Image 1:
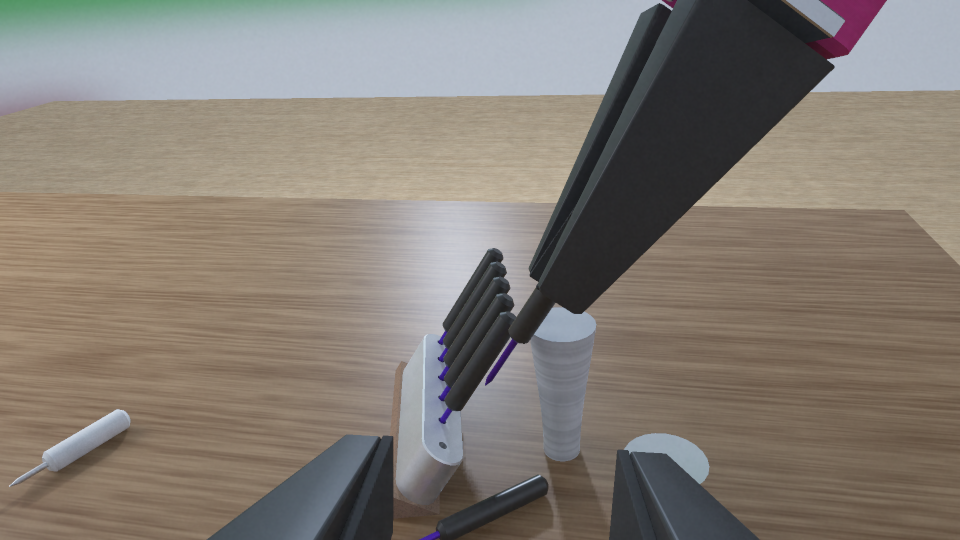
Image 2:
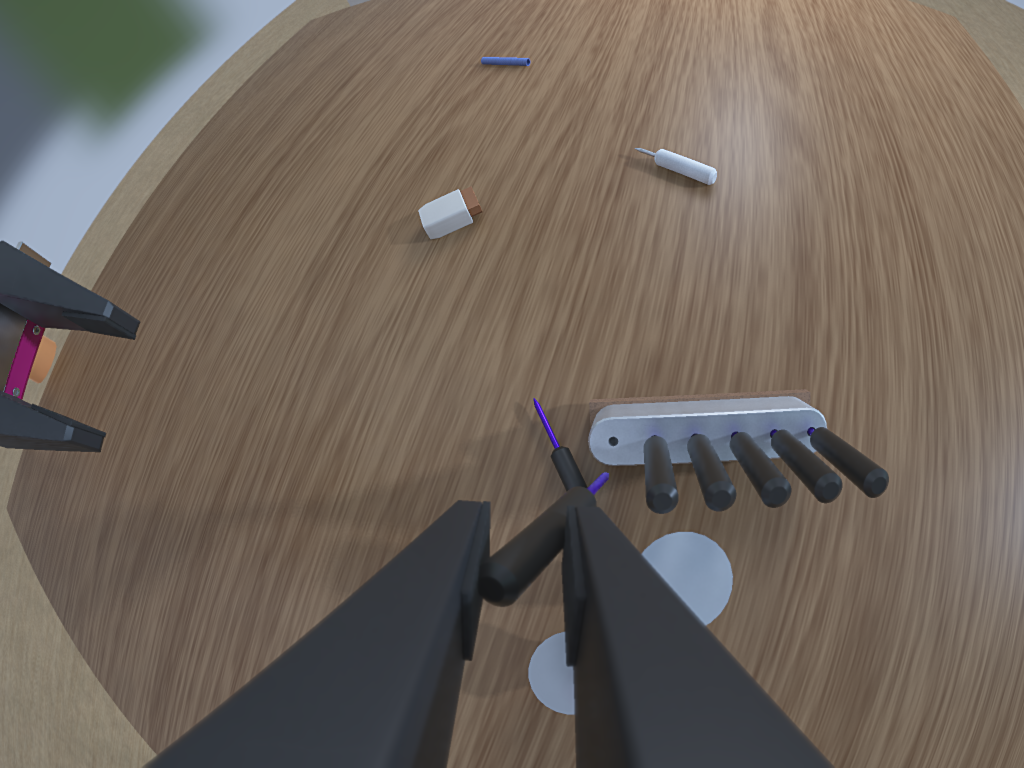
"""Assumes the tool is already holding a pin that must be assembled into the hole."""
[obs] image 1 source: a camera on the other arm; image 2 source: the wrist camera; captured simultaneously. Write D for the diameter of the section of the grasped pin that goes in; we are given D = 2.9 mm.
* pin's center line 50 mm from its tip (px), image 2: x=556, y=526
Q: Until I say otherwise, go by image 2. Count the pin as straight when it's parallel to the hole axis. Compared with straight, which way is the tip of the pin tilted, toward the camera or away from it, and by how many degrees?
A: Away from the camera, 2.6°
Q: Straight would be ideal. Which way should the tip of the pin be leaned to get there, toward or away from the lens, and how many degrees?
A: Toward the lens, 2.6°
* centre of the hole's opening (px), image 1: x=442, y=445
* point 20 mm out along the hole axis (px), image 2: x=610, y=456
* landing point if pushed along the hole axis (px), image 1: x=444, y=446
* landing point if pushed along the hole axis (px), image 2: x=613, y=443
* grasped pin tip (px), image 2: x=608, y=473
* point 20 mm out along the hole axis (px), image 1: x=464, y=412
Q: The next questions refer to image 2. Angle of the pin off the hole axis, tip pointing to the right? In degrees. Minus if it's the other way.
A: 11.6
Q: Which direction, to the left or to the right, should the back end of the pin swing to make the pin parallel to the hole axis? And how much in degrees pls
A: right, 11.6°
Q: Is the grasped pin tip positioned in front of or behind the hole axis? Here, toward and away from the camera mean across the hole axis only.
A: behind
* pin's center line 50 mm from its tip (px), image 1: x=540, y=302
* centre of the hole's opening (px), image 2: x=613, y=441
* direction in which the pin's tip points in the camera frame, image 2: [0.43, -0.09, 0.90]
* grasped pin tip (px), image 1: x=485, y=385
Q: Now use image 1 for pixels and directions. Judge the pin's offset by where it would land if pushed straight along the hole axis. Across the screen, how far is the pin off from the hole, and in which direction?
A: 0.7 mm to the right
